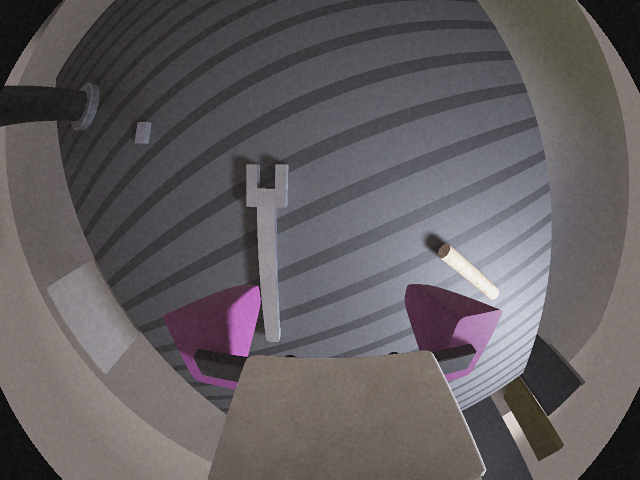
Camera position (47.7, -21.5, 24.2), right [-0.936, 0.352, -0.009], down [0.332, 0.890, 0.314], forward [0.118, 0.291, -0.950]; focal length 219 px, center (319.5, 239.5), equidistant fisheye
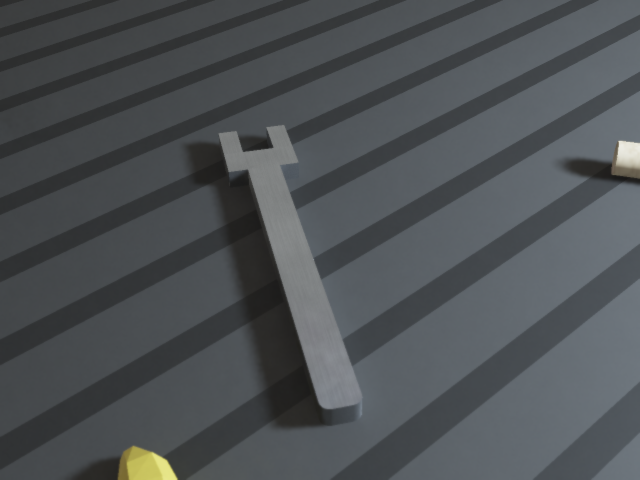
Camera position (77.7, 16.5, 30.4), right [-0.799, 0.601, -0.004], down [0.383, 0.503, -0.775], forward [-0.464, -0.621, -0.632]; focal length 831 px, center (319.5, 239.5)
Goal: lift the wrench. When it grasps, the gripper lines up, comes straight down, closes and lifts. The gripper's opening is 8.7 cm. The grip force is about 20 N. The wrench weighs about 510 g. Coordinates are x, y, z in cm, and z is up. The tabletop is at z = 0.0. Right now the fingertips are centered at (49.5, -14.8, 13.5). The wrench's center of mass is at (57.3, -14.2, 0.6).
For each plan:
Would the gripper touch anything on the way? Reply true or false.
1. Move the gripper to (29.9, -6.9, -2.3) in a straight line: true
